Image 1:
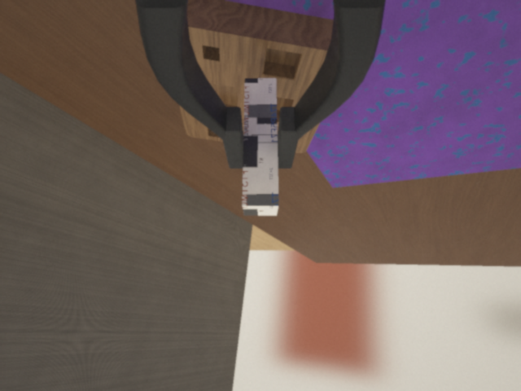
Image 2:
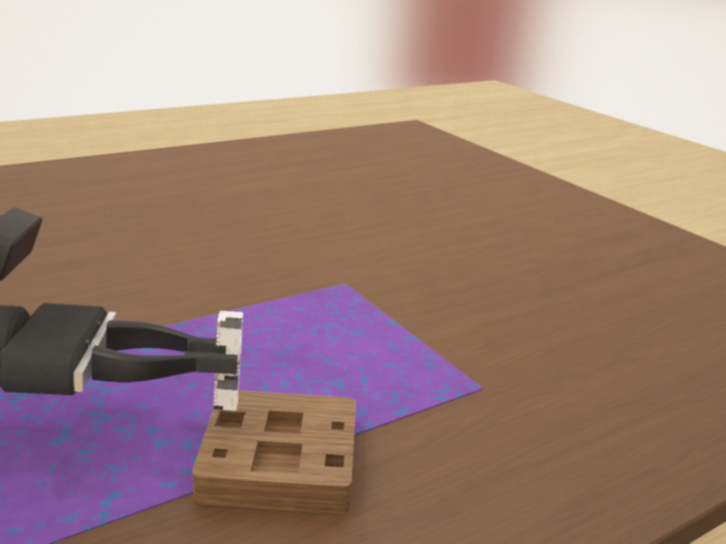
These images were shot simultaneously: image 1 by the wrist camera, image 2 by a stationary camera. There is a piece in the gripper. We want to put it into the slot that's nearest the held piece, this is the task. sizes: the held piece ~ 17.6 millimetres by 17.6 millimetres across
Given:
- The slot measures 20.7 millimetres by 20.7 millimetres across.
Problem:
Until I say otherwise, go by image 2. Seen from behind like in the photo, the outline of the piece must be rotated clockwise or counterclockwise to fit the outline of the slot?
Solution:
clockwise

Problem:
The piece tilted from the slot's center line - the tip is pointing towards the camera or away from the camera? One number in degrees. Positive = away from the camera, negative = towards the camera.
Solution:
-6

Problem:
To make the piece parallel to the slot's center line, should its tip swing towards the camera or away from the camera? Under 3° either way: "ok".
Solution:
Away

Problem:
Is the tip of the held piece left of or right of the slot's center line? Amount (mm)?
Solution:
Left, 3.3 mm

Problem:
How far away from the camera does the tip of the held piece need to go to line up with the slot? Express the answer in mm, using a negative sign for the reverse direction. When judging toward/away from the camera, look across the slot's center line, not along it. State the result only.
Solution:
10.4

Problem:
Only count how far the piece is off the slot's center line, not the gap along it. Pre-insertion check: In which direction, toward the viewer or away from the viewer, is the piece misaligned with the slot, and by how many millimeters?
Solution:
Toward the viewer, 10.4 mm

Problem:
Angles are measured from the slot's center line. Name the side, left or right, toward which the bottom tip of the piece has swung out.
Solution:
left

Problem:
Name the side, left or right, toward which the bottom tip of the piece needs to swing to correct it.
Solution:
right
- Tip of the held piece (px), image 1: x=260, y=88
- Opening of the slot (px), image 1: x=281, y=65
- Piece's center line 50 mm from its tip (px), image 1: x=260, y=165
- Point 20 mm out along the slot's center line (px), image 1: x=278, y=90
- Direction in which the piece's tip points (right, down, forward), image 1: [0.00, -0.95, 0.32]
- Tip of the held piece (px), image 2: x=225, y=404
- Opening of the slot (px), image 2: x=230, y=418
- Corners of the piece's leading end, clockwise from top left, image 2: x=215, y=398, x=237, y=399, x=236, y=410, x=213, y=409
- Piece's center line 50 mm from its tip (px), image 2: x=228, y=346
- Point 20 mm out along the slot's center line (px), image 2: x=229, y=398
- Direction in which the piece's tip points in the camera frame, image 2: [-0.10, 0.94, 0.33]
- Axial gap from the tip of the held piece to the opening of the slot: 21.6 mm
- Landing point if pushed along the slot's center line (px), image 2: x=226, y=426
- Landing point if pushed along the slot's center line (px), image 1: x=264, y=60

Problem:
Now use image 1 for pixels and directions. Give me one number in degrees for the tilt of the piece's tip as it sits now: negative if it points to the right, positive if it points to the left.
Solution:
+6°
